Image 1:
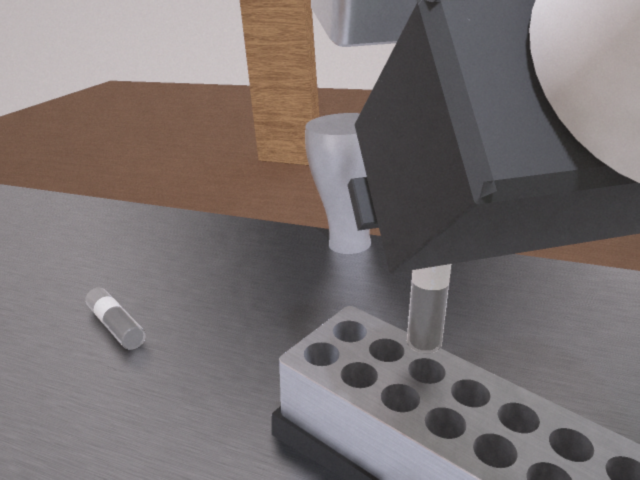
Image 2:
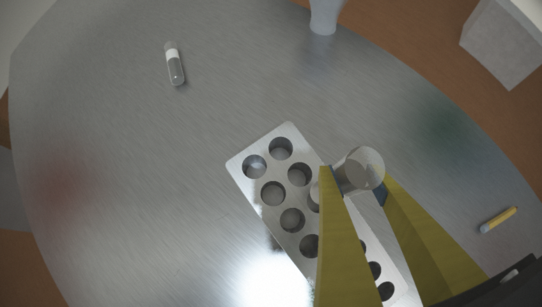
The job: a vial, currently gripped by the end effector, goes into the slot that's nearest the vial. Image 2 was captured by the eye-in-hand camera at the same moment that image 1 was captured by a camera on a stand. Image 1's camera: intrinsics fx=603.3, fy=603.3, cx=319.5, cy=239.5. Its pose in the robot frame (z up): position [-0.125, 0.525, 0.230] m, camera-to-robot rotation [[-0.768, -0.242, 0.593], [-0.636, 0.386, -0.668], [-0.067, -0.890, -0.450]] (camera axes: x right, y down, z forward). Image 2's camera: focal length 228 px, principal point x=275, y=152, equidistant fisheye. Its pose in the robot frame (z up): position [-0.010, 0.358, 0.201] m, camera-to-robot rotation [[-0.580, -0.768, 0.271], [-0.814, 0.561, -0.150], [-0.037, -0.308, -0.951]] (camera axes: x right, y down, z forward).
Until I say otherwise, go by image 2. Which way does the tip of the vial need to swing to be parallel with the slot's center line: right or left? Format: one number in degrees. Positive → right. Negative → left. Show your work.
Tip at x=322, y=192
50 mm back along its center line: x=348, y=177
If it were straight, that would be at x=347, y=185
The difference has a component of 1.6 px right
At about 2.21 px/mm, that's 1.6 / 2.21 = 0.7 mm
Its back end leans asin(0.7 / 50) = 1° that way, so its tip points left
=> +1

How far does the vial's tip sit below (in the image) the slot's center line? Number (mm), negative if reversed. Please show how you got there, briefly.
Tip at x=322, y=192, slot at x=319, y=200
Gap along the axis ≈ 12.2 mm
Pushed straight in, it lands at x=318, y=193
Its miss has a component of 7.0 px toward the top of the picture
Scale that way ≈ 1.46 px/mm
Offset = 7.0 / 1.46 = 4.8 mm
=> -4.8

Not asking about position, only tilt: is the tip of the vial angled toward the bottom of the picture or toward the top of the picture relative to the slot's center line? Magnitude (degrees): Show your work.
Tip at x=322, y=192
50 mm back along its center line: x=348, y=177
If it were straight, that would be at x=347, y=185
The difference has a component of 7.5 px toward the top of the picture
At about 2.36 px/mm, that's 7.5 / 2.36 = 3.2 mm
Its back end leans asin(3.2 / 50) = 4° that way, so its tip points toward the bottom of the picture
=> 4° down
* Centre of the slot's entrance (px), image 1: x=426, y=370
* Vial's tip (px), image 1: x=424, y=343
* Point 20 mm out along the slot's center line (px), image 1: x=431, y=337
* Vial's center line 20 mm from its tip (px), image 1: x=427, y=307
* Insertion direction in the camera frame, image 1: [-0.01, 0.86, 0.50]
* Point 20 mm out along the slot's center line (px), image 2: x=326, y=199
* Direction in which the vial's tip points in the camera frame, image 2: [-0.03, 0.29, 0.96]
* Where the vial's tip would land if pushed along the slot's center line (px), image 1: x=421, y=364

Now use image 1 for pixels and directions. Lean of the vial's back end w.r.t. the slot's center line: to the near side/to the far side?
Far side

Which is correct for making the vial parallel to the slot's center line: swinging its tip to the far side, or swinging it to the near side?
Far side

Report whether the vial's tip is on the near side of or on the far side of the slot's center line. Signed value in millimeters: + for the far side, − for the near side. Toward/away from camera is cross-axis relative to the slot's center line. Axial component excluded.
+4.0

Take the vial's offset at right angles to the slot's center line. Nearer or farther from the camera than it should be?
farther
